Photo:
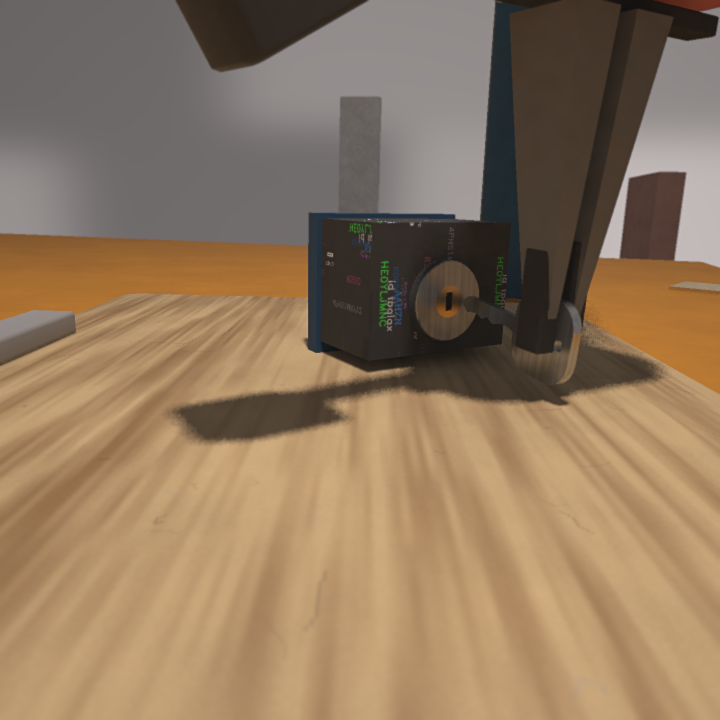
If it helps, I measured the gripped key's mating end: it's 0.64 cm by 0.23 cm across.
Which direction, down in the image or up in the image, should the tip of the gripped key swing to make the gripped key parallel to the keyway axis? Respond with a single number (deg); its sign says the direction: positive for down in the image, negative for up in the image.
7
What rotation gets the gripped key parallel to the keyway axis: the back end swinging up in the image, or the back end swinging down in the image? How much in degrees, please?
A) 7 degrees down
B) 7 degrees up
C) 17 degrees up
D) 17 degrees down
B
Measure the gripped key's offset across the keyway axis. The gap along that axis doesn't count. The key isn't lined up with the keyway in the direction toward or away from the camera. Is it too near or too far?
Too far
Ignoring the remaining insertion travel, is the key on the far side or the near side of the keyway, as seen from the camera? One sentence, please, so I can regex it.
It is on the far side.
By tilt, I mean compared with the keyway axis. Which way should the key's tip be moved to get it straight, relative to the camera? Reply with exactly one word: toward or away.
toward
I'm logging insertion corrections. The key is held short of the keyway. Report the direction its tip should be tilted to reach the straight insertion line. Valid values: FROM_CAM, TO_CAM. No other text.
TO_CAM
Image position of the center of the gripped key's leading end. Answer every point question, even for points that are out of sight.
[466, 302]
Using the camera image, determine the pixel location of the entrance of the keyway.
[448, 301]
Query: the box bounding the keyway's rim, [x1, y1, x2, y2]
[445, 291, 452, 310]
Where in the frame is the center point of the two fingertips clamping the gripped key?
[547, 348]
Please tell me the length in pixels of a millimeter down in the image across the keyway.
2.6
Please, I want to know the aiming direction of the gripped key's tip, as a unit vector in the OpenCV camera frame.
[-0.42, -0.33, 0.84]
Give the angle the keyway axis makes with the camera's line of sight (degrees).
40 degrees
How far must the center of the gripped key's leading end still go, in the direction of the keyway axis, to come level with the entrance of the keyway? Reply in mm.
1.3 mm
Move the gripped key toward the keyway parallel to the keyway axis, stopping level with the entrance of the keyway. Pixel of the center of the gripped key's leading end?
[463, 301]
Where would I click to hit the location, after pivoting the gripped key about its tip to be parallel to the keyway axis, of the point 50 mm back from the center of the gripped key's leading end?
[567, 324]
